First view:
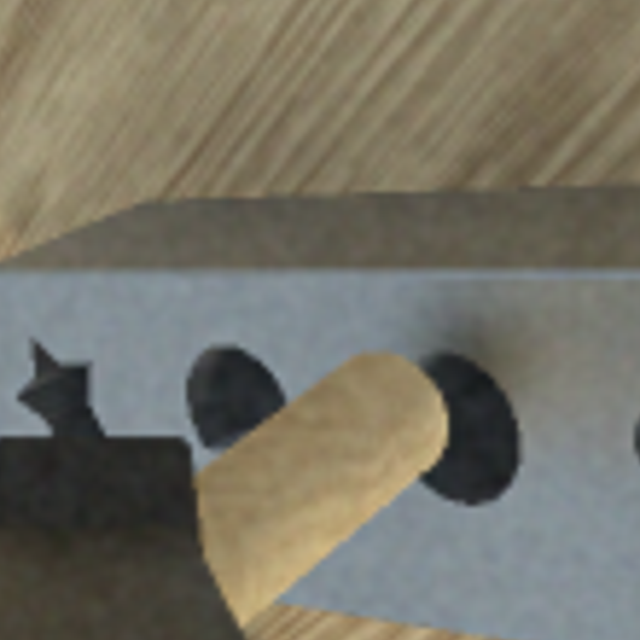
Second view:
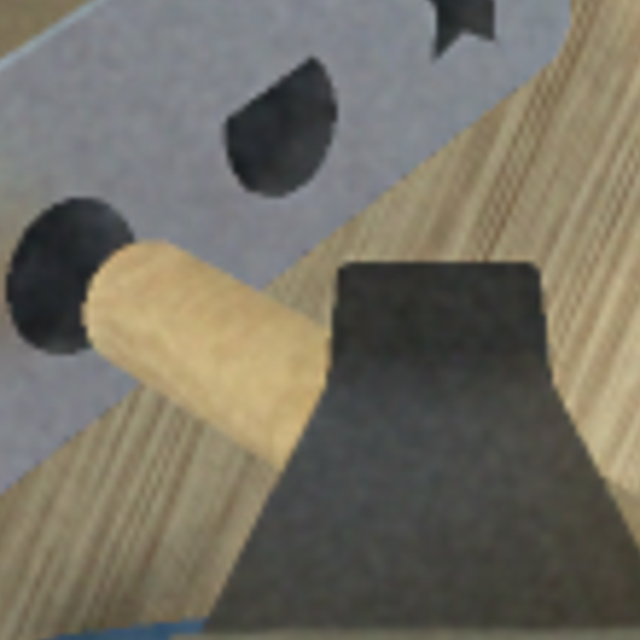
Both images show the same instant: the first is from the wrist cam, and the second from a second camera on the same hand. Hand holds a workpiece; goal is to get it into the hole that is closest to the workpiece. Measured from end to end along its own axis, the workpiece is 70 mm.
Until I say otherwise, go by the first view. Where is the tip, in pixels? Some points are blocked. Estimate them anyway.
(395, 407)
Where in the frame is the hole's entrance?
(453, 429)
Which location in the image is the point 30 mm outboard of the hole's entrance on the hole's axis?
(216, 567)
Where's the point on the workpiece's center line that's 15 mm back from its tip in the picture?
(302, 482)
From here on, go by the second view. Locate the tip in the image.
(136, 300)
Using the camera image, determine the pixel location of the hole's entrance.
(74, 277)
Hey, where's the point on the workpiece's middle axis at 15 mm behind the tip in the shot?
(228, 354)
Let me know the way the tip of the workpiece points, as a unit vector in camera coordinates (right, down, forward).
[-0.61, -0.37, 0.70]
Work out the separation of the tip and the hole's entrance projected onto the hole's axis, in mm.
4
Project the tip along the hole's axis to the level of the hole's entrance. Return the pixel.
(110, 289)
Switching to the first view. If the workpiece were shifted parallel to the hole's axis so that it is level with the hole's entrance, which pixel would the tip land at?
(422, 392)
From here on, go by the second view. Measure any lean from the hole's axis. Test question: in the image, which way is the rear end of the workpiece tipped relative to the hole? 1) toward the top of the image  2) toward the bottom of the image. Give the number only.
2
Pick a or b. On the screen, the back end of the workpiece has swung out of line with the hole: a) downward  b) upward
a
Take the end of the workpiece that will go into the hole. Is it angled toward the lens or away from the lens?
Away from the lens
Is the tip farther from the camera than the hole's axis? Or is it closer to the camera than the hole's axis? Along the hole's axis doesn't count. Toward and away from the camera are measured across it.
farther
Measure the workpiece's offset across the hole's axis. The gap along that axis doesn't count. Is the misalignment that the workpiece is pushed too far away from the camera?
Yes
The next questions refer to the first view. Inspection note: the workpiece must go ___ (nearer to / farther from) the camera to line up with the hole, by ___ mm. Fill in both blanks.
Nearer to, 1 mm
